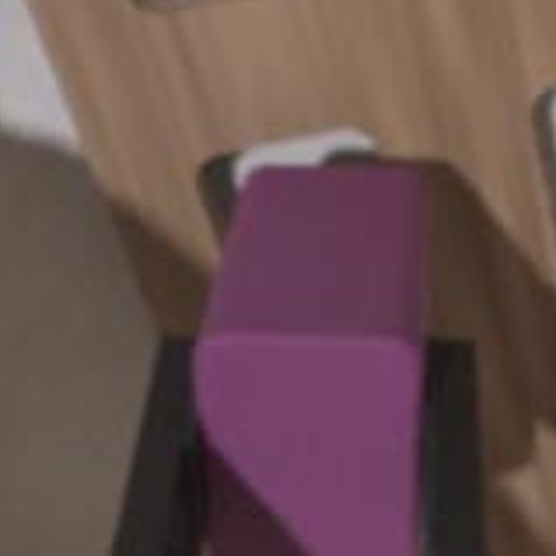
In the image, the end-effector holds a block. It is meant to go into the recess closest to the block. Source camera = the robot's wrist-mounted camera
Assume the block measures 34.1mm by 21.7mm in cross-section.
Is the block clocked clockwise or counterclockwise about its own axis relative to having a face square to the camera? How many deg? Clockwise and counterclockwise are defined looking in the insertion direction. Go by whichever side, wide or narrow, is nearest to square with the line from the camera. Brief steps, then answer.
Across its leading end, its midline runs from (253, 287) to (423, 292)
Square to the camera, that would run from (254, 277) to (422, 302)
So it's rolled about 8° counterclockwise
Final answer: counterclockwise, 8°

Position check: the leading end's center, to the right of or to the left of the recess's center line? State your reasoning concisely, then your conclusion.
Leading end at (338, 290), recess at (315, 260)
Gap along the axis ≈ 11.7 mm
Pushed straight in, it lands at (342, 236)
Its miss has a component of 25.3 px right
Scale that way ≈ 7.96 px/mm
Offset = 25.3 / 7.96 = 3.2 mm
Final answer: right

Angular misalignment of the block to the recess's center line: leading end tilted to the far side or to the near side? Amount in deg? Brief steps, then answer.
Leading end at (338, 290)
30 mm back along its center line: (315, 445)
If it were straight, that would be at (326, 457)
The difference has a component of 11.3 px to the near side
At about 7.46 px/mm, that's 11.3 / 7.46 = 1.5 mm
Its back end leans asin(1.5 / 30) = 3° that way, so its leading end points to the far side
Final answer: far side, 3°

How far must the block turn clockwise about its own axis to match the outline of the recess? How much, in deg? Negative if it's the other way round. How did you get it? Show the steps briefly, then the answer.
Across its leading end, its midline runs from (253, 287) to (423, 292)
Matched to the recess, that would run from (257, 304) to (421, 275)
So it's rolled about 14° clockwise
Final answer: -14

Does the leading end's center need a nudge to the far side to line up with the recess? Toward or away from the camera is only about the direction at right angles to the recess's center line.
yes

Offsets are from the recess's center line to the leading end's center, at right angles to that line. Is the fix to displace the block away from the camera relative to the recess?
Yes
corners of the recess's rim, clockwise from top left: (186, 161), (369, 124), (433, 352), (266, 383)
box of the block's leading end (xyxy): [248, 165, 426, 404]
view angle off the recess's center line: 34°
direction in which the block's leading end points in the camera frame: [0.03, -0.50, 0.87]
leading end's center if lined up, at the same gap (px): (309, 315)
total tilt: 4°
